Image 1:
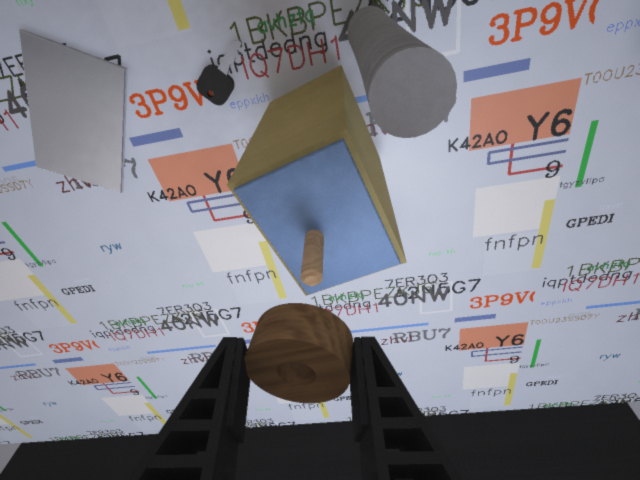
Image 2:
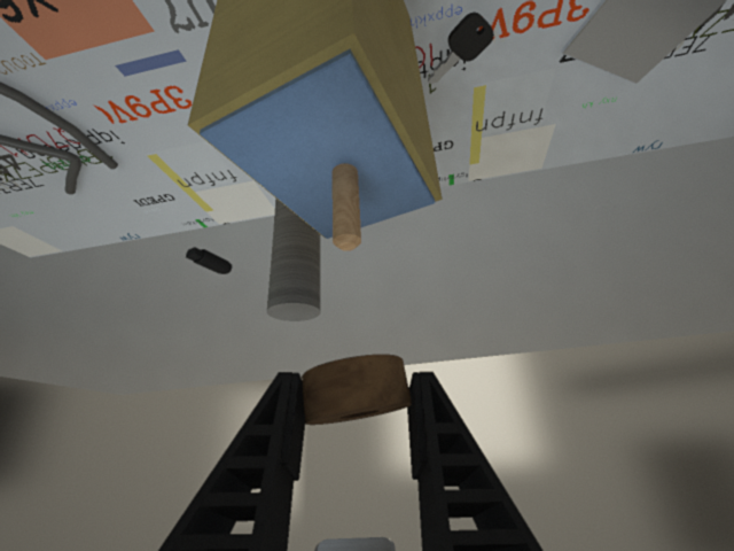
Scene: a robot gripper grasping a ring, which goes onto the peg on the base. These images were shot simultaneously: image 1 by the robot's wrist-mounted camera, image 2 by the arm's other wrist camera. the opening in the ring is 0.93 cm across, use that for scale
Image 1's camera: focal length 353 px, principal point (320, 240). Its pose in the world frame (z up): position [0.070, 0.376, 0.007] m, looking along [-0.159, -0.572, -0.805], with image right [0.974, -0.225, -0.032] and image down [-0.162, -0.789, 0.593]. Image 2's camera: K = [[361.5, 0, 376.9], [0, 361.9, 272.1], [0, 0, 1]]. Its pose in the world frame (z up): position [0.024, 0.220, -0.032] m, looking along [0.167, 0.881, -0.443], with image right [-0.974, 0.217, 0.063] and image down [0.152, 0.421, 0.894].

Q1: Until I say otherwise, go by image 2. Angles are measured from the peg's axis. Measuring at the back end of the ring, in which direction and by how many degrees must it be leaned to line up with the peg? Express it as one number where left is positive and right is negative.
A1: +6°
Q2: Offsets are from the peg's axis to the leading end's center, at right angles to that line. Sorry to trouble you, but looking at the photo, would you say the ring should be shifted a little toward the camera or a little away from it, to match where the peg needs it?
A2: toward
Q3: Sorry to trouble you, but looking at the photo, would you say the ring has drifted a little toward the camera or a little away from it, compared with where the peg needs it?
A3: away
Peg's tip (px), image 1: (311, 280)
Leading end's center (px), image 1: (304, 336)
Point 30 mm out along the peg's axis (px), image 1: (305, 357)
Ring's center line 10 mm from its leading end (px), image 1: (296, 371)
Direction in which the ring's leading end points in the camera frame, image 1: [0.14, -0.58, 0.80]
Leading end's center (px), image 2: (353, 368)
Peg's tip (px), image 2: (347, 246)
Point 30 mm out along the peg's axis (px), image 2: (350, 362)
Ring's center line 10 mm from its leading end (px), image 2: (359, 411)
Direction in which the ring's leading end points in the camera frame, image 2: [-0.17, -0.88, 0.43]
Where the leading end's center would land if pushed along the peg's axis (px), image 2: (349, 261)
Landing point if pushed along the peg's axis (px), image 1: (310, 261)
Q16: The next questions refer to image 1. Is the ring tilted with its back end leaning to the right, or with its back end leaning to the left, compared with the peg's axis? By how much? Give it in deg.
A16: 6° left
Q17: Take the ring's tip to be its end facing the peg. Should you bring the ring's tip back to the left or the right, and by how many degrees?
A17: The left, 6°
